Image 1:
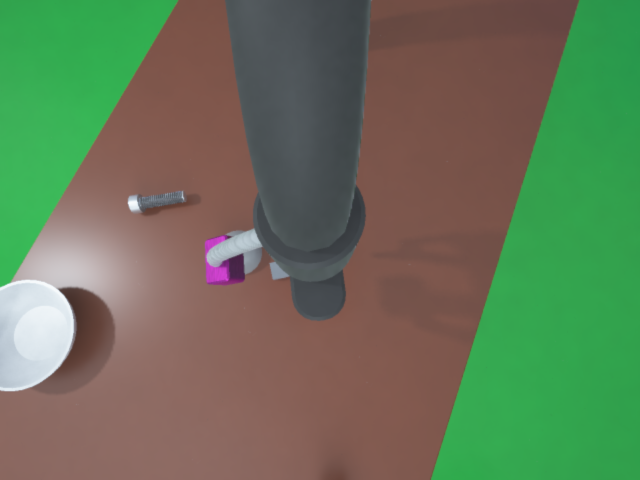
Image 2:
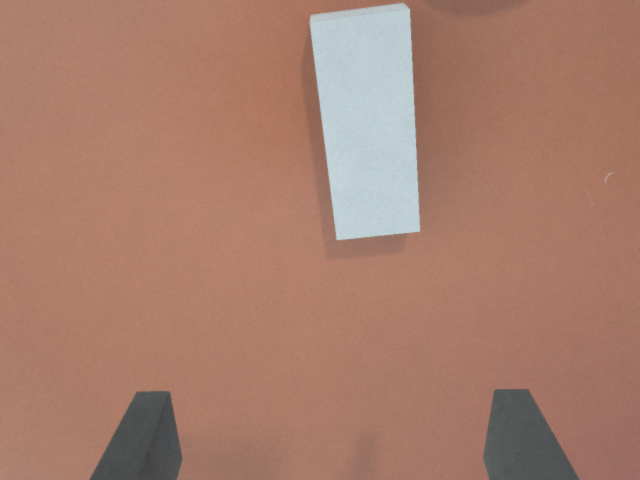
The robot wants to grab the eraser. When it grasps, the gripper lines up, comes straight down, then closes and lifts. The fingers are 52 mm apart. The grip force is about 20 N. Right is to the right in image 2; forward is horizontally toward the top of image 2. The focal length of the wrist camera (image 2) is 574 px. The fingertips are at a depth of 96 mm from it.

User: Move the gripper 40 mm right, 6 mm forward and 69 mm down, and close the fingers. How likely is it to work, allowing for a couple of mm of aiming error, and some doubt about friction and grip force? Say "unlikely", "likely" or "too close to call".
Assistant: unlikely

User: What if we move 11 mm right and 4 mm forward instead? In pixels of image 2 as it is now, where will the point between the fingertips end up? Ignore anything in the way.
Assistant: (397, 410)

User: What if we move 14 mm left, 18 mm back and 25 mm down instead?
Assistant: (268, 398)

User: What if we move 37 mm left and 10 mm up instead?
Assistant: (87, 475)

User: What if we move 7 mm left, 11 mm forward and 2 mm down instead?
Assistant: (291, 367)

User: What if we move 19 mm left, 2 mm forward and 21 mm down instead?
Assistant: (236, 338)

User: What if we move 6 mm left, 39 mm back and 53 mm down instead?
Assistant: (306, 382)
